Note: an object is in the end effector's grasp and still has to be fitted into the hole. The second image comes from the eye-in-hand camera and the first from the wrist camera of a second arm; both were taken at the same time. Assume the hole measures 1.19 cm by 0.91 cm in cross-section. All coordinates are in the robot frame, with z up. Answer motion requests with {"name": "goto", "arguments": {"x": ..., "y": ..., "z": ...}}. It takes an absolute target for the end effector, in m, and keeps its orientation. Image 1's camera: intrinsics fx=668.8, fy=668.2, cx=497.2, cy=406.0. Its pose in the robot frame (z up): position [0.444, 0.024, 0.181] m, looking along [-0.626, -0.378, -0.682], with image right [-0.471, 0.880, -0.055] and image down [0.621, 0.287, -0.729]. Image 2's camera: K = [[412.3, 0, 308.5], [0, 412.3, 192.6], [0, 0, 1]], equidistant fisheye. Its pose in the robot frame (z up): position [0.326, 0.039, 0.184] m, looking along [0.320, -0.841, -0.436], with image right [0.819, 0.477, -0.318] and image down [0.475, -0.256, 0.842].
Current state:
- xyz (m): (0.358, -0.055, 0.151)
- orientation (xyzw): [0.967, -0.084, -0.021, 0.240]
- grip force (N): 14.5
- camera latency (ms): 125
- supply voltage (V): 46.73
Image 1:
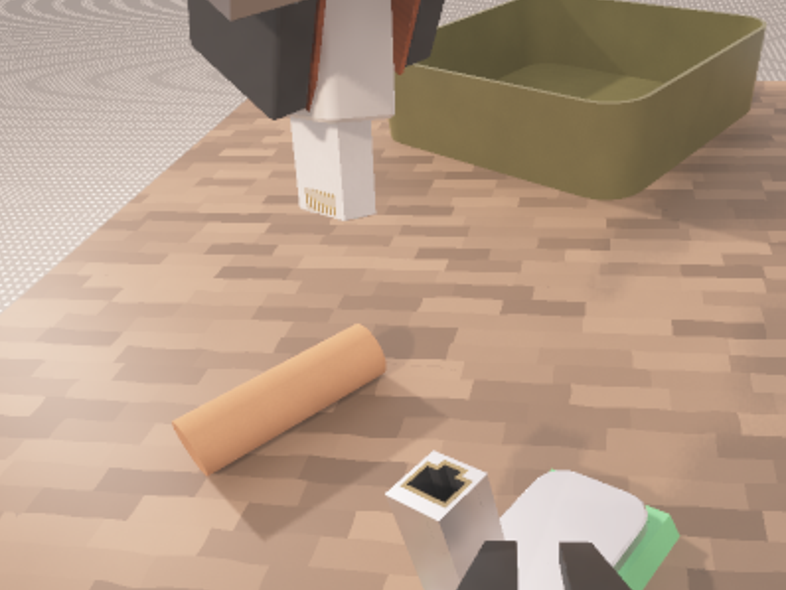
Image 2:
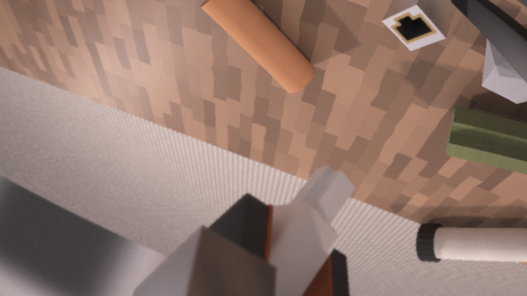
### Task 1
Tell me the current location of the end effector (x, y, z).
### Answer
(0.358, -0.055, 0.151)
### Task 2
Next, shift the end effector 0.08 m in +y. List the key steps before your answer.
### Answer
Now at (0.358, -0.055, 0.151)
Move by (0.000, 0.080, 0.000)
x: 0.358 + 0.000 = 0.358
y: -0.055 + 0.080 = 0.025
z: 0.151 + 0.000 = 0.151
Answer: {"name": "goto", "arguments": {"x": 0.358, "y": 0.025, "z": 0.151}}
